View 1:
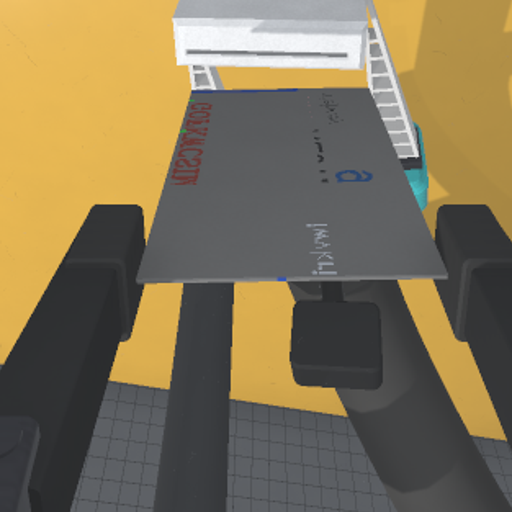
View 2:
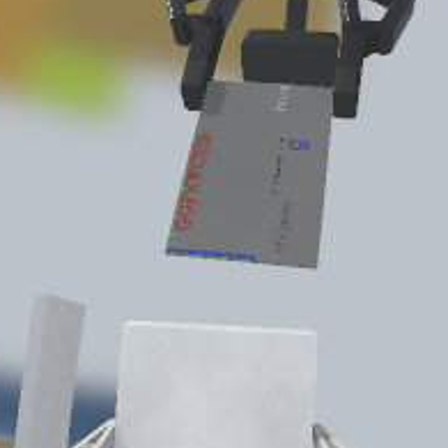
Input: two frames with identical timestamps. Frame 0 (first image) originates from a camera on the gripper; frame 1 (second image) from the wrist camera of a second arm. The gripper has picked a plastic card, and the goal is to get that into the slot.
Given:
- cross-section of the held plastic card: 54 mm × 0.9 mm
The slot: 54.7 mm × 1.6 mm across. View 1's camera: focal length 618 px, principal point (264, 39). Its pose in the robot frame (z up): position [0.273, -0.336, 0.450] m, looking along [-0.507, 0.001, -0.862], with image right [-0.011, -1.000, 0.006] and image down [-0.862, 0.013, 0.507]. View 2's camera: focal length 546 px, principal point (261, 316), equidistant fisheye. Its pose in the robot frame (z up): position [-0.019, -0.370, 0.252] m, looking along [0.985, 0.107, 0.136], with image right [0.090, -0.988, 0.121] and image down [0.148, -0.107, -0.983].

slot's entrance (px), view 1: (267, 54)
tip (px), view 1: (280, 89)
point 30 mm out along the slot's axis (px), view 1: (262, 107)
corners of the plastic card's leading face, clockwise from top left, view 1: (196, 89), (364, 86), (364, 89), (196, 92)
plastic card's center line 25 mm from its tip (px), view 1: (282, 125)
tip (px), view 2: (239, 261)
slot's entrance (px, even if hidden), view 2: (218, 326)
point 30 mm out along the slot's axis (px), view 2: (225, 240)
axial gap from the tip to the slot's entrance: 23 mm
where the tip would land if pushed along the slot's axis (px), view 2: (234, 328)
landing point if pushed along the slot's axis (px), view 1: (282, 49)
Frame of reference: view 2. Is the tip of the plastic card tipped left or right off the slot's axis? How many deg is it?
5 degrees left
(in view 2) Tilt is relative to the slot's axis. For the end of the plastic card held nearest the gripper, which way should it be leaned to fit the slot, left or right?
left
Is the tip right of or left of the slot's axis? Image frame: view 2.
right
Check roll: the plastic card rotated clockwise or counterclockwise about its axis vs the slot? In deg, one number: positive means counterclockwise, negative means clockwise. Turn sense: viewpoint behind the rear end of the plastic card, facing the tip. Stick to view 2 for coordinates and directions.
1
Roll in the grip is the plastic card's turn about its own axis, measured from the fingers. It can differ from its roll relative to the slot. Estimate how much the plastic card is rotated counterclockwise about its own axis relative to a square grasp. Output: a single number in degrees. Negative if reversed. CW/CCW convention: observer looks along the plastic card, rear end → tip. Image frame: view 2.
1
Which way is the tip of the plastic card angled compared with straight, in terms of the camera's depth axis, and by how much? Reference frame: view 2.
Toward the camera, 12°
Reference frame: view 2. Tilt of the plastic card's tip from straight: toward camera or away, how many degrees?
Toward, 12°
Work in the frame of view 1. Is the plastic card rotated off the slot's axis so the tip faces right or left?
left
